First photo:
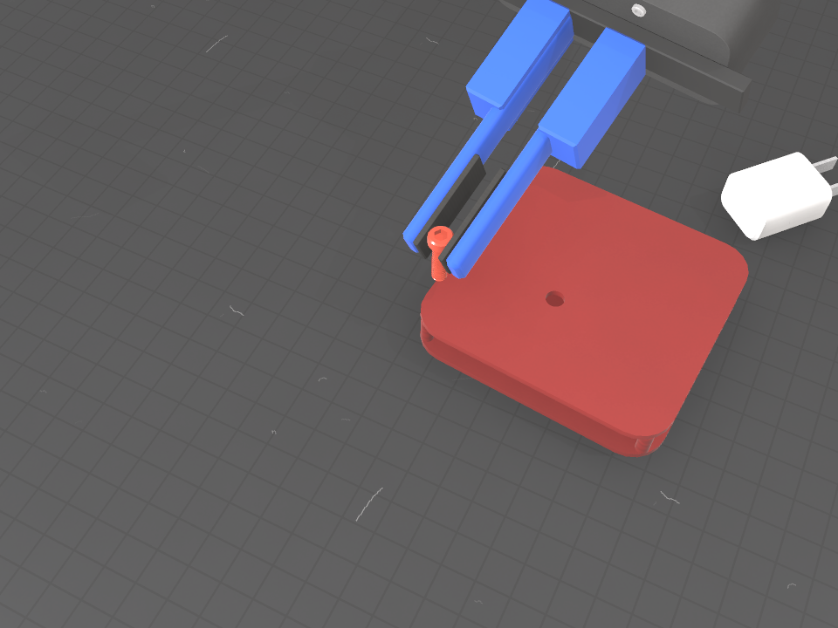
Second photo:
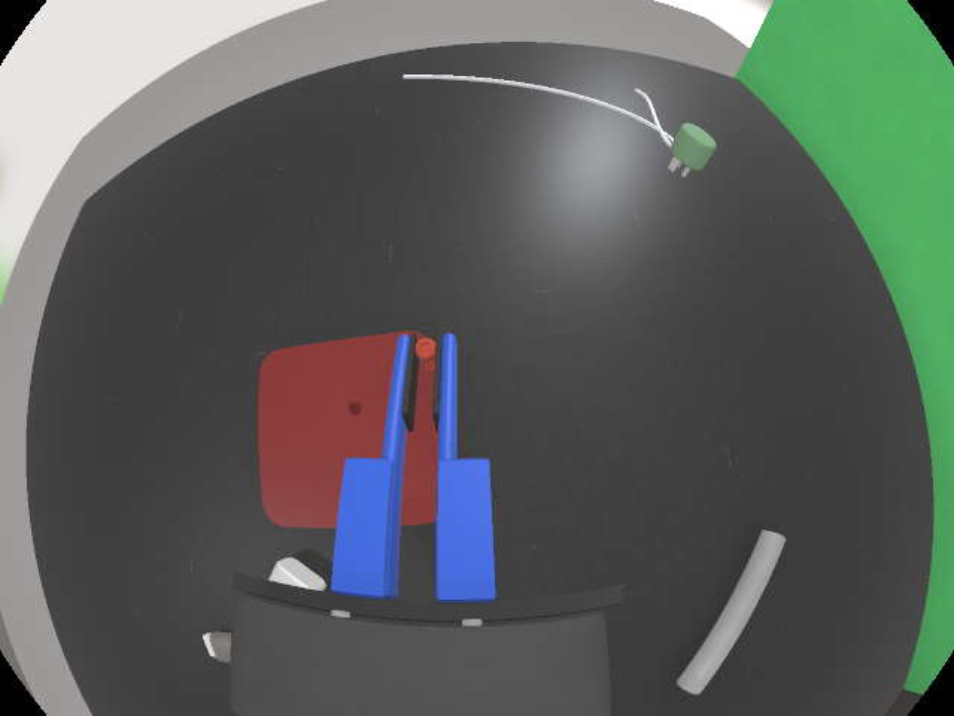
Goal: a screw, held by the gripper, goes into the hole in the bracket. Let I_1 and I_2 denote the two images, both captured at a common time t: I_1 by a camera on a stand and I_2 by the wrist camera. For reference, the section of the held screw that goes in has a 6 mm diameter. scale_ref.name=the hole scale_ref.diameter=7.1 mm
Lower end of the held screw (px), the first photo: [439, 275]
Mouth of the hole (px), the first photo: [555, 298]
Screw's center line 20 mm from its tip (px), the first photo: [440, 241]
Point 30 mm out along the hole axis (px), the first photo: [565, 248]
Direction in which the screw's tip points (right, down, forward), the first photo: [0.00, 0.56, 0.83]
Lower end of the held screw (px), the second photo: [431, 364]
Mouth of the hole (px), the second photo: [354, 408]
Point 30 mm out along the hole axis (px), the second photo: [331, 395]
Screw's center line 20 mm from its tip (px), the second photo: [426, 351]
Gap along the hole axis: 4.3 mm
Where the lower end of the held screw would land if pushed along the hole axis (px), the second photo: [432, 367]
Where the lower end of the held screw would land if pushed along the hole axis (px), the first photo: [439, 282]

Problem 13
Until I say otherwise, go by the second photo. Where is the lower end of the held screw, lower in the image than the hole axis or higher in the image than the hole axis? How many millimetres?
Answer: Higher, 21.1 mm

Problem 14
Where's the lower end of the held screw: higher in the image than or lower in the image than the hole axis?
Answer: Higher
